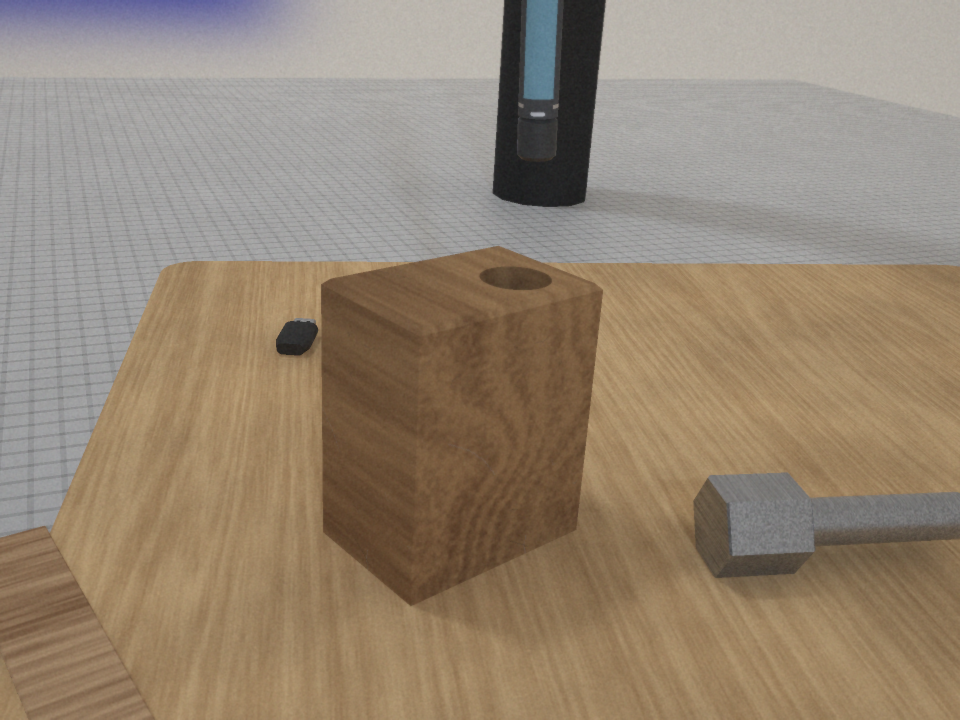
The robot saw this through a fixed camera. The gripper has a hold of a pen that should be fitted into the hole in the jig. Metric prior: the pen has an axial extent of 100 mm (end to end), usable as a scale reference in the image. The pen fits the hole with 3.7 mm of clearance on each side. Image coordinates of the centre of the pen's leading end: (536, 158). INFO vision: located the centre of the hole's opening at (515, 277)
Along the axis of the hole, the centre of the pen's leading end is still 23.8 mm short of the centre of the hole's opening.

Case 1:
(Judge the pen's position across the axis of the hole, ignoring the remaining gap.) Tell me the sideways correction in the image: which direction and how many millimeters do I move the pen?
Left, 3 mm

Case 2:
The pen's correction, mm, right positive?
-3 mm

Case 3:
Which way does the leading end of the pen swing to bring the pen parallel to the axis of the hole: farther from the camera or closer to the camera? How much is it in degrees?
Closer, 2°

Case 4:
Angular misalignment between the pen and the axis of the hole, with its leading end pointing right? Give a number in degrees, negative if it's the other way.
2

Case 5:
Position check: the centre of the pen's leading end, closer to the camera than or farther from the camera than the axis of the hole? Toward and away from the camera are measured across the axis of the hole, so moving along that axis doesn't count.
Farther

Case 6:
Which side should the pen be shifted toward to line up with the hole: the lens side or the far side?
the lens side
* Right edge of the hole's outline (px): (552, 280)
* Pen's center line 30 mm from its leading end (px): (541, 24)
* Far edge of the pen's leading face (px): (536, 154)
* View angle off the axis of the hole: 72°
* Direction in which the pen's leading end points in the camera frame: [-0.02, 0.91, 0.42]
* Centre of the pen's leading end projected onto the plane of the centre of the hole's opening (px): (528, 254)
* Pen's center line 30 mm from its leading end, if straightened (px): (546, 24)
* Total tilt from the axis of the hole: 3°
